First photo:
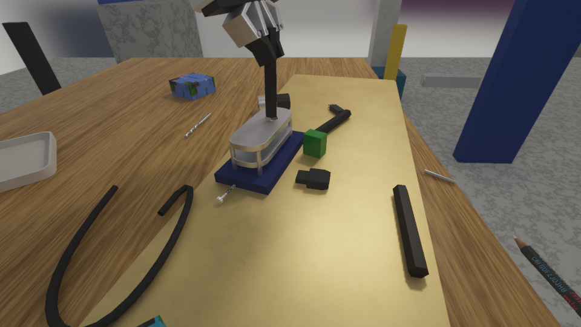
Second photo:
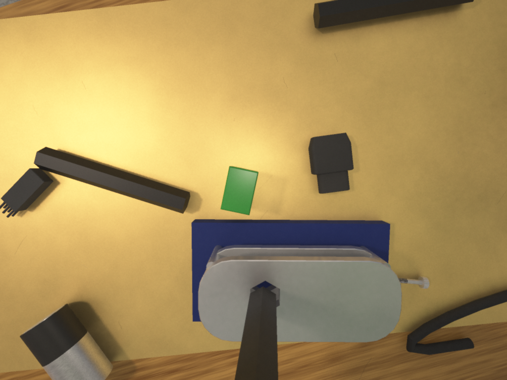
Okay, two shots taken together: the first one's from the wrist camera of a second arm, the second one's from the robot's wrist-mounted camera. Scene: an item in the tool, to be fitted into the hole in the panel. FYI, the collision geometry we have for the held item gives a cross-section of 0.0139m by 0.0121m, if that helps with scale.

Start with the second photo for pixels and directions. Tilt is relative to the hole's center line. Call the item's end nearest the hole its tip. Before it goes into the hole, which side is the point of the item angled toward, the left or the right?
It's angled toward the right.
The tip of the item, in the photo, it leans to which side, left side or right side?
right
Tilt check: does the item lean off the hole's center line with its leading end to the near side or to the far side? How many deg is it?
0.8° to the far side
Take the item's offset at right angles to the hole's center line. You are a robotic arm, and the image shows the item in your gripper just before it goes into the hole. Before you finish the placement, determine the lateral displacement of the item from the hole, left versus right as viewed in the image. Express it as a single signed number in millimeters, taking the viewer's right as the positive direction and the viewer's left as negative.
-1.2 mm
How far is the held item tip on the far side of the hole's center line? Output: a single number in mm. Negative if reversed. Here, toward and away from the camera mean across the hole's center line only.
+0.7
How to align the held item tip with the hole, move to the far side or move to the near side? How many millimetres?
0.7 mm to the near side
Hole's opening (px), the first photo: x=271, y=118
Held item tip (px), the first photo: x=271, y=115
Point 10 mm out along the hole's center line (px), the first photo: x=270, y=109
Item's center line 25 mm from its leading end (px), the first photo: x=270, y=93
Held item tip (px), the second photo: x=263, y=300
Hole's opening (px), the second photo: x=265, y=297
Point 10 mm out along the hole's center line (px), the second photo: x=266, y=307
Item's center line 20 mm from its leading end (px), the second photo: x=261, y=325
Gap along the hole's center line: 2.1 mm
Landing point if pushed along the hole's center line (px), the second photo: x=262, y=298
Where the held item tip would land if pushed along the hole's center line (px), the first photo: x=271, y=117
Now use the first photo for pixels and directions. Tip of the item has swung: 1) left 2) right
1
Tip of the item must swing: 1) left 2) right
2
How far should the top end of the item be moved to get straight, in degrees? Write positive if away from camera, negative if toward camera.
-3.7°
